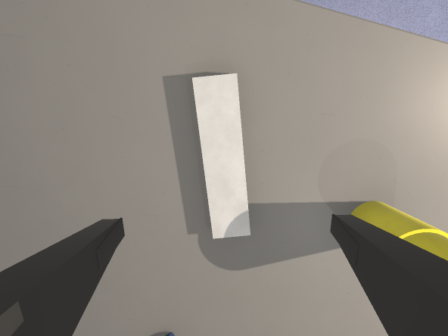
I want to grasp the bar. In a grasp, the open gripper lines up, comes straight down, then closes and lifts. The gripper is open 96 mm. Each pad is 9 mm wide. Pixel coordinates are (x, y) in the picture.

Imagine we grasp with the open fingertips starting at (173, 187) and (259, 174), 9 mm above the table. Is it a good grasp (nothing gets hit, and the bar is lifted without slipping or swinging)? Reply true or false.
true
